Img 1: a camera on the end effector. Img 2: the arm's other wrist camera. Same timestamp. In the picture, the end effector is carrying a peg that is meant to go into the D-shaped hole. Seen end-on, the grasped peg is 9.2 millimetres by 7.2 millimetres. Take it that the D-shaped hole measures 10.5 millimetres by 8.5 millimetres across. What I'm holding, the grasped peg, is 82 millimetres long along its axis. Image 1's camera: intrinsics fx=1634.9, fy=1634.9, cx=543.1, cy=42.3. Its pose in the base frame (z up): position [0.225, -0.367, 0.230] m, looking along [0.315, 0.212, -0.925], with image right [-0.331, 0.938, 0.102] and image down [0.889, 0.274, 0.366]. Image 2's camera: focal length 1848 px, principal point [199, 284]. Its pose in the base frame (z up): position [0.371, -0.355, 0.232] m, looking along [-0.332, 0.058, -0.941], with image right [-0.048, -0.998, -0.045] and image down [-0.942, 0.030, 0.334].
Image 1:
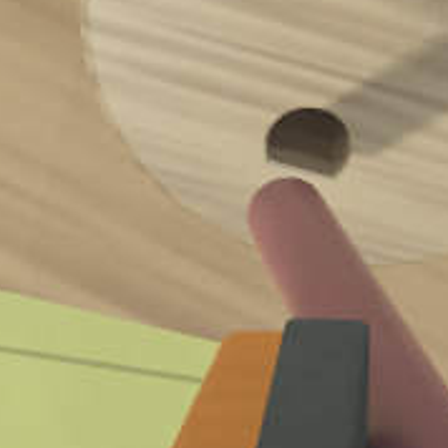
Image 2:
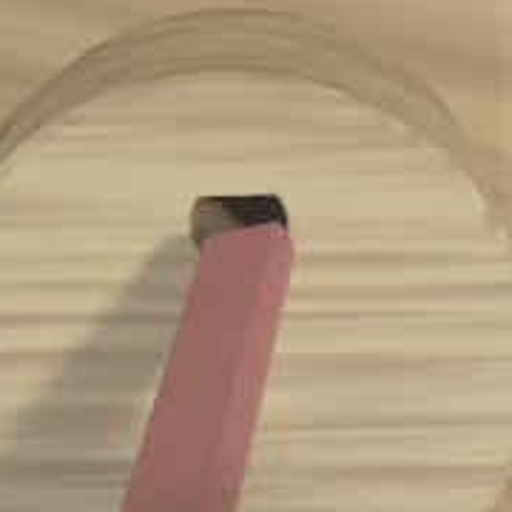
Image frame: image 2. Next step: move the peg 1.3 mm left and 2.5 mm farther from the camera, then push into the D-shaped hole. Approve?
Not yet. Tilt the peg's rear end 6 degrees right and 15 degrees closer to the camera, pivoting on its tip. Twist it 16 degrees clockwise, as seen from its rear end. Then make that move, and guide it straight in.

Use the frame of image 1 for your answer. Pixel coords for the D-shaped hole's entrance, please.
[308, 147]

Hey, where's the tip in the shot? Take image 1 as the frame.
[285, 214]

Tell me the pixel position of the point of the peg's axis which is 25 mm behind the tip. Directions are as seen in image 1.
[323, 281]

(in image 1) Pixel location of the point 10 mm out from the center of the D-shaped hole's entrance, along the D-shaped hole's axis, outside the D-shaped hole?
[306, 182]

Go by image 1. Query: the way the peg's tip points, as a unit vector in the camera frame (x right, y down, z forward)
[-0.30, -0.18, 0.94]

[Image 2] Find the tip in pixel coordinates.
[249, 248]

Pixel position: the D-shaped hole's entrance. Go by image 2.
[238, 226]

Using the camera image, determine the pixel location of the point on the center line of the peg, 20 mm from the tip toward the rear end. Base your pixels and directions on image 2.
[218, 366]

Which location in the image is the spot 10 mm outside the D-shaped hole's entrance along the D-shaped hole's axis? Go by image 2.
[236, 255]

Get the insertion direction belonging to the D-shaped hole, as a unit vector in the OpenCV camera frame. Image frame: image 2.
[0.04, -0.33, 0.94]

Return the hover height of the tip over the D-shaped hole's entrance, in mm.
14.6

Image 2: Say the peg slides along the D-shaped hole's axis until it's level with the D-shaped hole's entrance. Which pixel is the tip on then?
[252, 205]

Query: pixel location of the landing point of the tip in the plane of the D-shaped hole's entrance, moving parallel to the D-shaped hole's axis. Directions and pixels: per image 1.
[291, 160]

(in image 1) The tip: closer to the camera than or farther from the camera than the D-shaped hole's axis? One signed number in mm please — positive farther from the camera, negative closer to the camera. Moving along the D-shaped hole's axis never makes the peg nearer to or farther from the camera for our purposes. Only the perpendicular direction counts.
1.9

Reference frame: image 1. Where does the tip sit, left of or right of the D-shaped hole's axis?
Left
